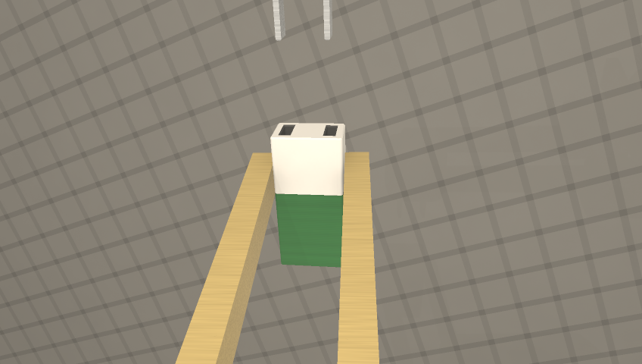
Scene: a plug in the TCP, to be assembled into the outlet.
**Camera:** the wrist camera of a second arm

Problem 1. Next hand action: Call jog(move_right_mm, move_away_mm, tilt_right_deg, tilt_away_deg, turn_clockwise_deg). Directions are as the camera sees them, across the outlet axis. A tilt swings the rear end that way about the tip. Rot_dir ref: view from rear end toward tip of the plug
jog(0.0, 0.0, 0, 0, 0)

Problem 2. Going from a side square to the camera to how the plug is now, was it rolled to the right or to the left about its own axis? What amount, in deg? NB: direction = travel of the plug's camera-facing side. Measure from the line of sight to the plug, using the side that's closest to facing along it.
left, 9 degrees

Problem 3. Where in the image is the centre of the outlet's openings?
[308, 130]

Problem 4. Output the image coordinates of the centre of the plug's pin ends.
[304, 38]

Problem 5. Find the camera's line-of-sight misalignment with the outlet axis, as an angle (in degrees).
69 degrees

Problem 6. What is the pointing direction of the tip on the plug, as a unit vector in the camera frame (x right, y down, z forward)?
[0.03, 0.89, 0.46]

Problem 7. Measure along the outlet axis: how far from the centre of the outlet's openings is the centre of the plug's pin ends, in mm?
25.6 mm

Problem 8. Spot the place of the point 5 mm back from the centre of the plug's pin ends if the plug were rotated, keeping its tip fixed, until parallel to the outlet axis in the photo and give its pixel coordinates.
[303, 18]
